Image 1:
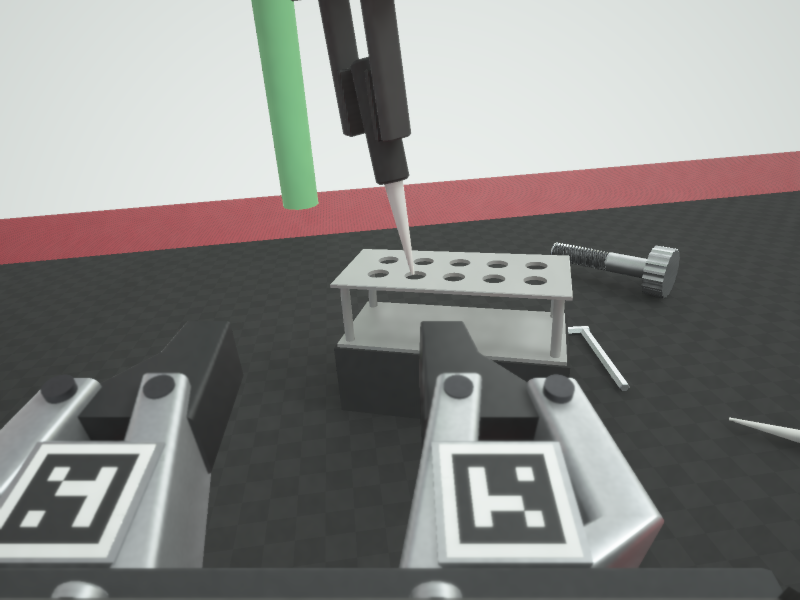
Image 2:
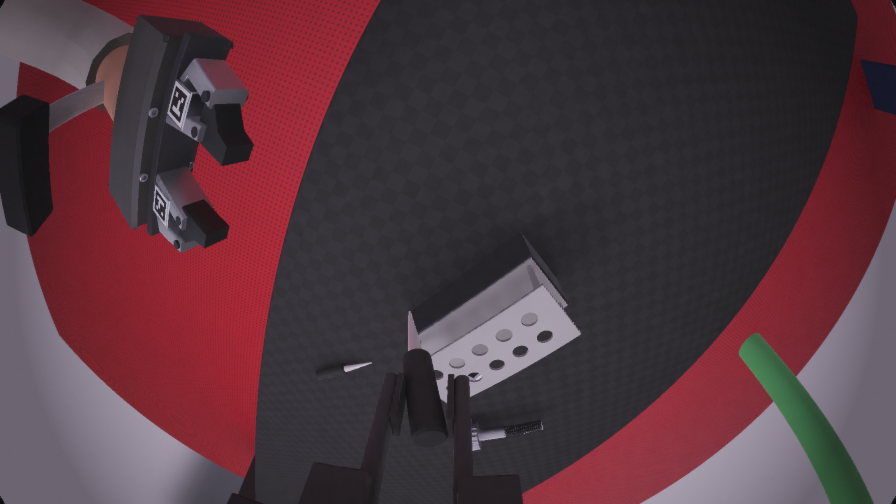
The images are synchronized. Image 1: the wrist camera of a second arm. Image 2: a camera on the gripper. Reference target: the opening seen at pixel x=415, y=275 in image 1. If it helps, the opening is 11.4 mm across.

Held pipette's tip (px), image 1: [412, 274]
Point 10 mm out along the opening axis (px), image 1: [414, 257]
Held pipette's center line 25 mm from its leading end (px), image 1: [399, 208]
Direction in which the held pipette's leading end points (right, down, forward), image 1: [0.21, 0.94, 0.28]
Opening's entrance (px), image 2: [504, 335]
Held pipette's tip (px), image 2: [409, 312]
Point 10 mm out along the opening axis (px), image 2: [506, 345]
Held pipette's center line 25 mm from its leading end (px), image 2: [414, 343]
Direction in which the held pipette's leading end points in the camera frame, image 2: [-0.18, -0.39, 0.90]
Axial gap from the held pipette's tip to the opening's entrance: 28.6 mm
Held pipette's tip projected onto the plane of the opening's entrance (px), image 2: [415, 282]
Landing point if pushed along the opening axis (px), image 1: [416, 340]
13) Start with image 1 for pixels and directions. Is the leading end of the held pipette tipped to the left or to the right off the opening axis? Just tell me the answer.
Right
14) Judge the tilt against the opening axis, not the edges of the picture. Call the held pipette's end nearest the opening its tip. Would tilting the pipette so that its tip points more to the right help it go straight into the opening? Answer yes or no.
no
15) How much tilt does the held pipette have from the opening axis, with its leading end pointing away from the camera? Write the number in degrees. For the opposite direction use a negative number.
-8.2
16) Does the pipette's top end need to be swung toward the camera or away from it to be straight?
The top end needs to be swung toward the camera.
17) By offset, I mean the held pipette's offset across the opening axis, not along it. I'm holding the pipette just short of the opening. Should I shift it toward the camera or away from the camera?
I should shift it away from the camera.
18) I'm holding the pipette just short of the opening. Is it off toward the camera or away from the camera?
It's off toward the camera.
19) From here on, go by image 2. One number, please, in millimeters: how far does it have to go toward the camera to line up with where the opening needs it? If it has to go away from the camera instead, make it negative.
-43.0 mm
